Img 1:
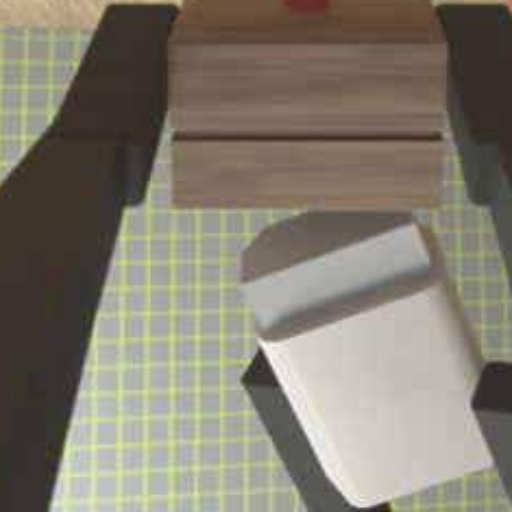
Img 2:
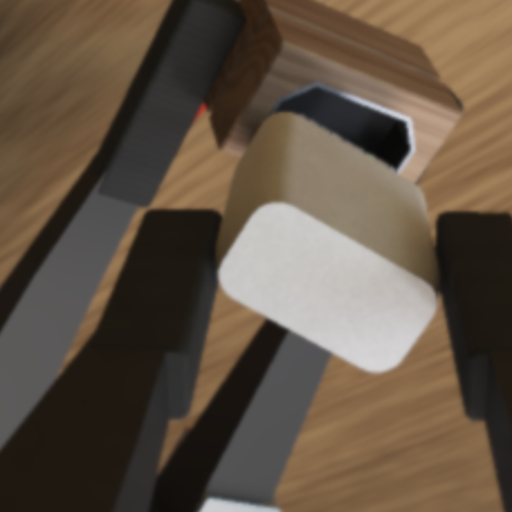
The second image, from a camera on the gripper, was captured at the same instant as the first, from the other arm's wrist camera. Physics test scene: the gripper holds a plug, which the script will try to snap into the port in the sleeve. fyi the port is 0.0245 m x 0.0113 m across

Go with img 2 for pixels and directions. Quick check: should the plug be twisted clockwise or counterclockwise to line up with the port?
counterclockwise

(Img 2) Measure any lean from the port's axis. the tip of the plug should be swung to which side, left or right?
left

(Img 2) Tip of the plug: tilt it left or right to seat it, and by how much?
Left by 7°

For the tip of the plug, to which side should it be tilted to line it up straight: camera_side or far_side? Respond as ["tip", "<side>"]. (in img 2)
["tip", "camera_side"]

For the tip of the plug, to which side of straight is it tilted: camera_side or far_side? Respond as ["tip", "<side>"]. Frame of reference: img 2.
["tip", "far_side"]

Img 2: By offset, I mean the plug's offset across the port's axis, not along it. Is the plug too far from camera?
Yes

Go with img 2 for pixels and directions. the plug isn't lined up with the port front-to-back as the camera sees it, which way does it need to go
forward, toward the camera

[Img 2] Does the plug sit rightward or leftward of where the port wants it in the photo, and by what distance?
Leftward, 4.4 mm

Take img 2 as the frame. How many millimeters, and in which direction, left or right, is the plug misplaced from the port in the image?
4.4 mm, left
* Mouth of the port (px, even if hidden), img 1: [307, 175]
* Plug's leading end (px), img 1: [323, 228]
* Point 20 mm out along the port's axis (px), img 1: [307, 306]
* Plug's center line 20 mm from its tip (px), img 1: [372, 339]
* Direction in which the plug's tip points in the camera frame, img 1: [-0.35, -0.86, -0.38]
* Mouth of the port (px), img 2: [344, 132]
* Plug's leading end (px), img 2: [329, 169]
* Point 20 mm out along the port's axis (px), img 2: [380, 209]
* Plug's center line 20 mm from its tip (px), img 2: [329, 219]
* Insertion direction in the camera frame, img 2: [-0.27, -0.59, 0.76]
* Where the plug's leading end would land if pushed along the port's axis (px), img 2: [320, 148]
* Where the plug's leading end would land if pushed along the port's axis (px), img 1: [323, 189]
